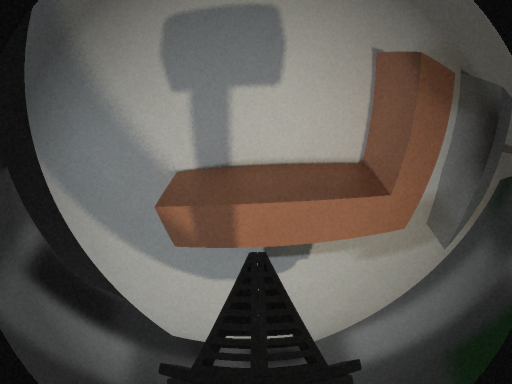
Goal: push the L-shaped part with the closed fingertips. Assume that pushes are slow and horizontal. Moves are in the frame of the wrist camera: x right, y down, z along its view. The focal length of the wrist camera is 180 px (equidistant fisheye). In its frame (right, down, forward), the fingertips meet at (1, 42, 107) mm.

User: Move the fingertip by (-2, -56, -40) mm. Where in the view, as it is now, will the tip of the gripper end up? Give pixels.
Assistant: (252, 154)

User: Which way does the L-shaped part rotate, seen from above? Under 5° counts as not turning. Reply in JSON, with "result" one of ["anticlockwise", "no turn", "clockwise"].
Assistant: {"result": "clockwise"}

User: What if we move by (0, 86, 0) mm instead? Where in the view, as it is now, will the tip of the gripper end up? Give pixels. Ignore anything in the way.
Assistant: (257, 350)
